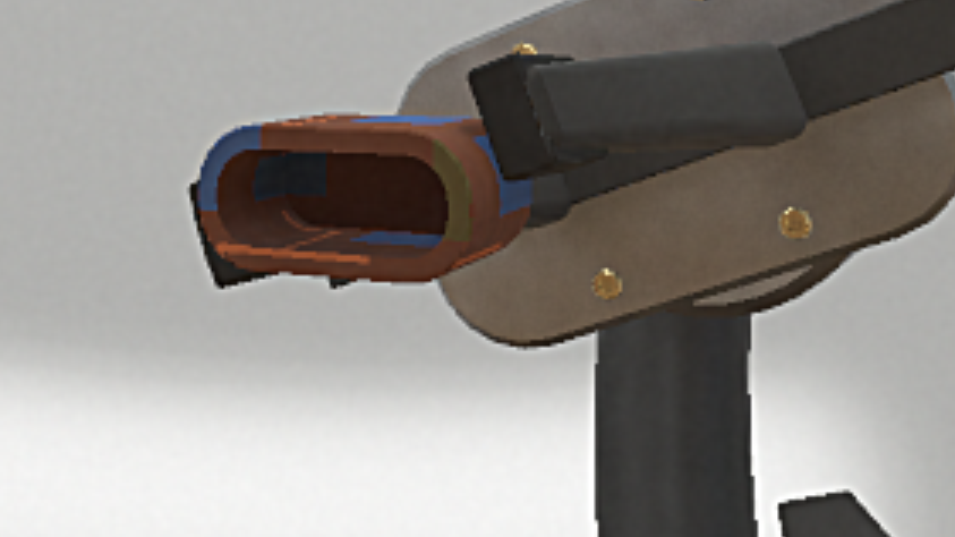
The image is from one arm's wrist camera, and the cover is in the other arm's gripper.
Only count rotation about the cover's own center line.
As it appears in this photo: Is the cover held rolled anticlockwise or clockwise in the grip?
clockwise
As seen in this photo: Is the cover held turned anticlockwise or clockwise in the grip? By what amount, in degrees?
21.0 degrees clockwise
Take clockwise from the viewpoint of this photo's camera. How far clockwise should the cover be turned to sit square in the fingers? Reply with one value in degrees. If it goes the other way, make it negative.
-21.0
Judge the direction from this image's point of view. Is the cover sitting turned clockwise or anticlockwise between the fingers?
clockwise
